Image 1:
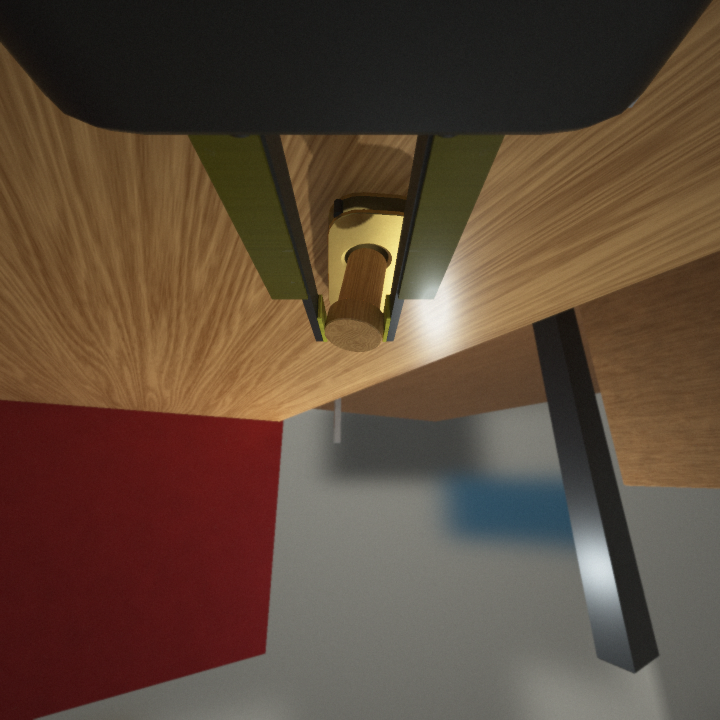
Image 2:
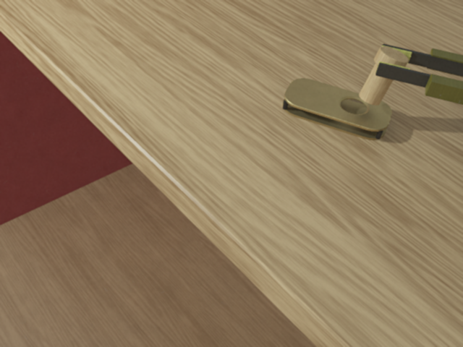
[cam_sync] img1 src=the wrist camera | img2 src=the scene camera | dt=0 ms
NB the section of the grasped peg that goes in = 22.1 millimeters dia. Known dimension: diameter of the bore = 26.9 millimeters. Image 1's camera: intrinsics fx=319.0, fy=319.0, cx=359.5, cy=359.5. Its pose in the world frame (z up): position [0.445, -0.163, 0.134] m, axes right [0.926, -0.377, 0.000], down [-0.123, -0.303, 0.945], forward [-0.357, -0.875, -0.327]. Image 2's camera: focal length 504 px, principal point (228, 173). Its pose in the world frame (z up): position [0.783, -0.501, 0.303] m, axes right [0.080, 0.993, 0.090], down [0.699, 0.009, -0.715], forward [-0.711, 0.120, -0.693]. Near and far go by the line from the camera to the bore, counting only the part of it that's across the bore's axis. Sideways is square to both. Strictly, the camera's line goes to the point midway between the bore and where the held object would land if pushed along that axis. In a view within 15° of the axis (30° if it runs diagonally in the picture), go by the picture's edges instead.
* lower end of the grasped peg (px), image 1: (367, 263)
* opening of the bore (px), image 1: (366, 260)
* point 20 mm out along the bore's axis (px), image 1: (366, 288)
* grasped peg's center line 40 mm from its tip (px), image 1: (355, 321)
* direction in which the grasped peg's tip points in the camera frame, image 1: [0.15, -0.86, 0.48]
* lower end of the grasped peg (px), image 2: (369, 98)
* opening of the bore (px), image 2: (354, 105)
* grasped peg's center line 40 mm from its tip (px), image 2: (389, 63)
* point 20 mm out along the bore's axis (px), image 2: (359, 88)
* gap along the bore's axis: 11.4 mm
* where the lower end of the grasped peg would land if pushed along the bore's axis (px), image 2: (366, 108)
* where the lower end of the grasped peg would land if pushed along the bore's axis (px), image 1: (367, 247)
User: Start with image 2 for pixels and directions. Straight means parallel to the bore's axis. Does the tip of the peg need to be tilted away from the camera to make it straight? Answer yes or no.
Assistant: yes
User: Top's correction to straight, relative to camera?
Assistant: 10° toward the camera.
